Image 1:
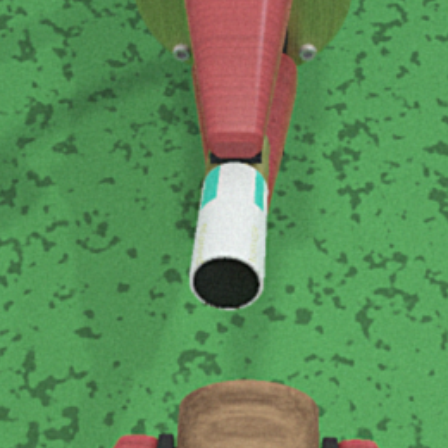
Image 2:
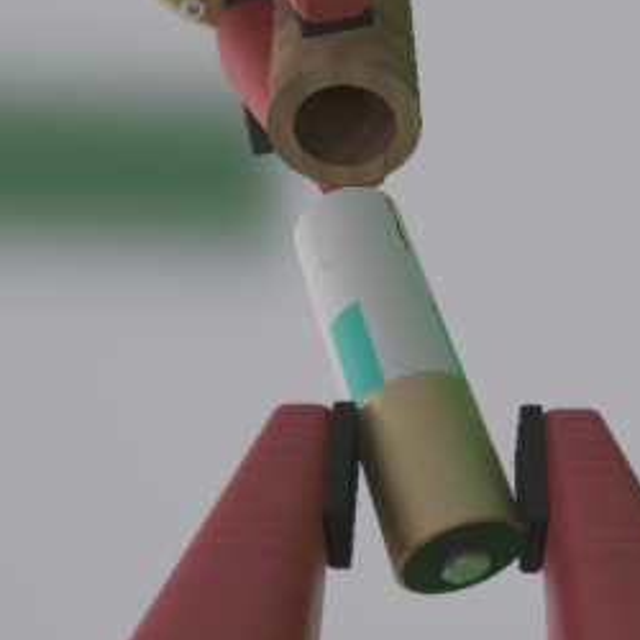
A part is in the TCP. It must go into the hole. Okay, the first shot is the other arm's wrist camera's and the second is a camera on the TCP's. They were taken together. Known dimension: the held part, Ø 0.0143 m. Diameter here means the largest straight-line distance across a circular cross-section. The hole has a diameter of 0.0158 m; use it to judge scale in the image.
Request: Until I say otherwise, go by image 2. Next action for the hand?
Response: Tilt the part's rear end 13° left, pivoting on its leading end. Move the part 4.9 mm to the far side. Then push it straight in.
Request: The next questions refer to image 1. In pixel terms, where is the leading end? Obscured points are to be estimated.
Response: (226, 284)
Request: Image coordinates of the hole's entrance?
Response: (248, 412)
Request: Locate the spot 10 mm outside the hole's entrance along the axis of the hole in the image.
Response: (250, 361)
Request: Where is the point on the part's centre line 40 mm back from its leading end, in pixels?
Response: (237, 169)
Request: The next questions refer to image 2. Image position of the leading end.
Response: (347, 225)
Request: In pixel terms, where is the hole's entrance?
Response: (344, 127)
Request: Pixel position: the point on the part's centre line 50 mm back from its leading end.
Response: (463, 559)
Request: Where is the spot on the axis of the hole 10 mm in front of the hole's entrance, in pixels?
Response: (345, 169)
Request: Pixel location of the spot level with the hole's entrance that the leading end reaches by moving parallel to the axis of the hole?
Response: (345, 100)
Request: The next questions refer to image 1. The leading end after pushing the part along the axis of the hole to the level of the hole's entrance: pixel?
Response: (220, 413)
